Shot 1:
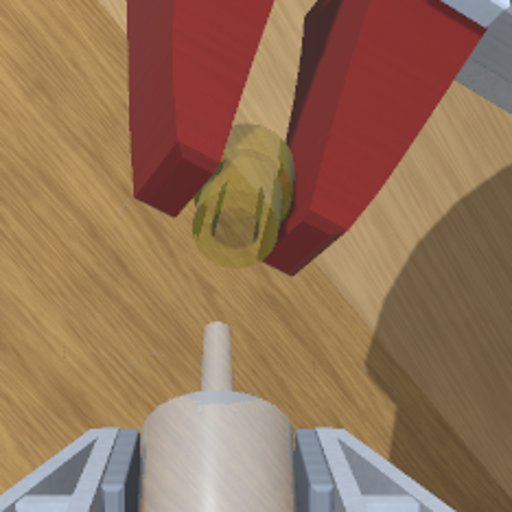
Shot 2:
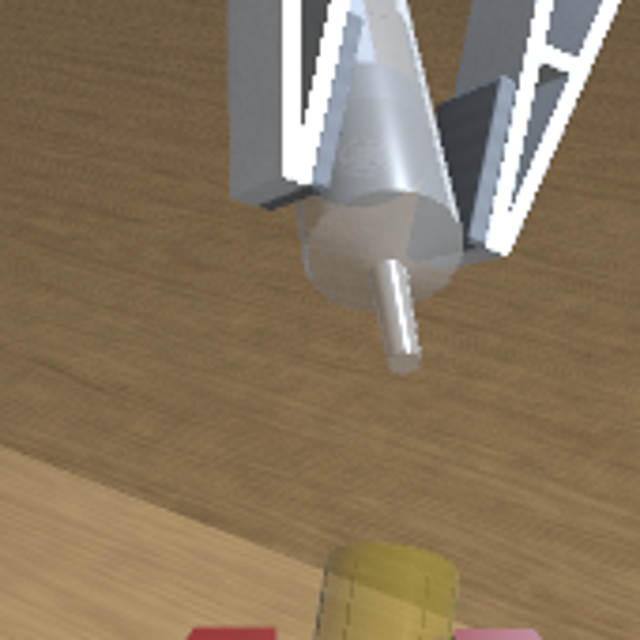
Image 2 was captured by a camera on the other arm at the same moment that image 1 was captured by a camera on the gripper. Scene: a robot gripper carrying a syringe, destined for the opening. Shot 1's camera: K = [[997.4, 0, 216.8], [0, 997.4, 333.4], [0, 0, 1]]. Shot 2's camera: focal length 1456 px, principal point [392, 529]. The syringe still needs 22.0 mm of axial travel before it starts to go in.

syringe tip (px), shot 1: [217, 330]
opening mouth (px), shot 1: [234, 229]
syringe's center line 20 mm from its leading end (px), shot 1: [217, 474]
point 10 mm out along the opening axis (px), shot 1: [228, 261]
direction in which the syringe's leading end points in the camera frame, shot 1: [0.00, -0.76, 0.65]
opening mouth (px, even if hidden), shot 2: [392, 568]
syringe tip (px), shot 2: [404, 362]
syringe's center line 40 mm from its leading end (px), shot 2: [354, 100]
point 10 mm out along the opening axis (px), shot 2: [405, 465]
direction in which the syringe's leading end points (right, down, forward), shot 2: [0.13, 0.79, -0.59]
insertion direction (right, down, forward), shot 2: [-0.12, 0.92, -0.38]
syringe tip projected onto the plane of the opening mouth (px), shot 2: [375, 578]
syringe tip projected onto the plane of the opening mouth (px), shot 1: [233, 252]
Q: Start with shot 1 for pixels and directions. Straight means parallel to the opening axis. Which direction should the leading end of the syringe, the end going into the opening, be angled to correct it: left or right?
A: right
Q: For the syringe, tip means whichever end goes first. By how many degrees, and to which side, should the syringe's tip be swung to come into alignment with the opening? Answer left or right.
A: 9 degrees, right
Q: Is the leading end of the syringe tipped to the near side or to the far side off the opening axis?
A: near side
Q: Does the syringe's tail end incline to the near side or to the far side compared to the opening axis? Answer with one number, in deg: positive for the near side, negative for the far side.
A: -19
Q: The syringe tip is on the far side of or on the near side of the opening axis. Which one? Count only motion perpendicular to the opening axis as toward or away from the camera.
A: far side
